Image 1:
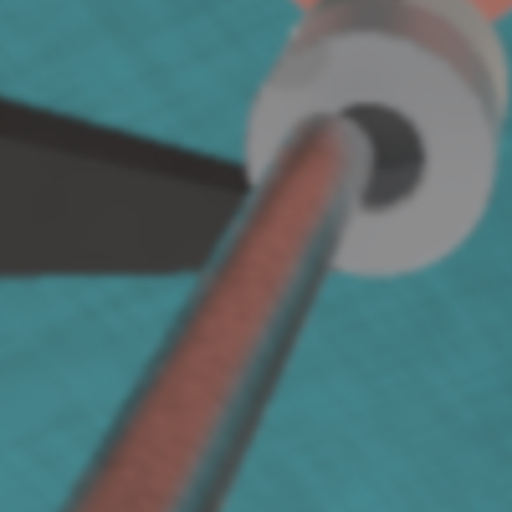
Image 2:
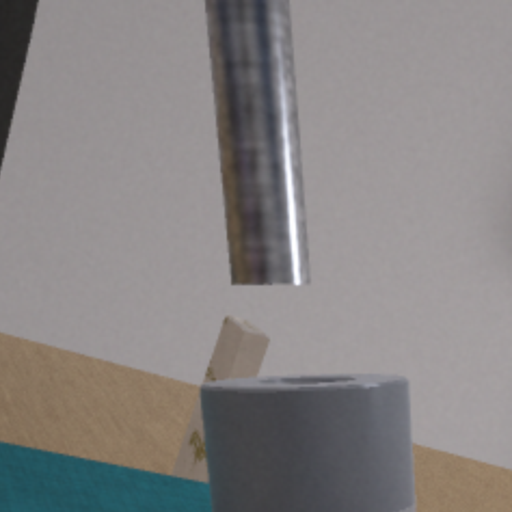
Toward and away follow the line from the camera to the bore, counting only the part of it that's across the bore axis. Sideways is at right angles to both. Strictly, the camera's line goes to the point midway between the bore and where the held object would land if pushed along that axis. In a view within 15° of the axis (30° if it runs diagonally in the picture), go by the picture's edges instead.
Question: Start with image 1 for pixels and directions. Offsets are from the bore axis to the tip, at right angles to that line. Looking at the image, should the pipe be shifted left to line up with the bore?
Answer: No

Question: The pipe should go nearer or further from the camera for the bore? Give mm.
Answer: Further, 1.6 mm.

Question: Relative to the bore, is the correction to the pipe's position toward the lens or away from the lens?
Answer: Away from the lens
